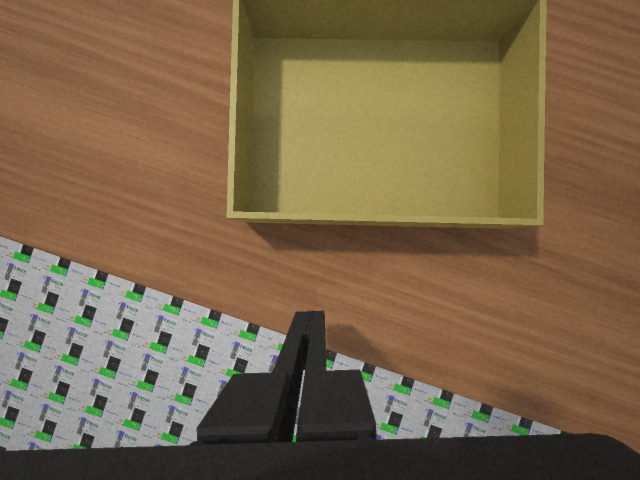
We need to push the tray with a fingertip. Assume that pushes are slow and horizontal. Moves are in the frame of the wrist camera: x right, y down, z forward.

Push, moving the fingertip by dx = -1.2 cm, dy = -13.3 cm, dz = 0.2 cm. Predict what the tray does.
It slides, and turns clockwise by about 25° (seen from above).

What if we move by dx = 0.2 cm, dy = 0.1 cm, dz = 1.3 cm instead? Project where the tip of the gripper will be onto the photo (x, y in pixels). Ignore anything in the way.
[314, 318]

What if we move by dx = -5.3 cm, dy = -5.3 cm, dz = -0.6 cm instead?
[227, 243]

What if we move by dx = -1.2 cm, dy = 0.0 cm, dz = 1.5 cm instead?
[295, 317]

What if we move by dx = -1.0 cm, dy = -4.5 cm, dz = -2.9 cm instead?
[290, 259]
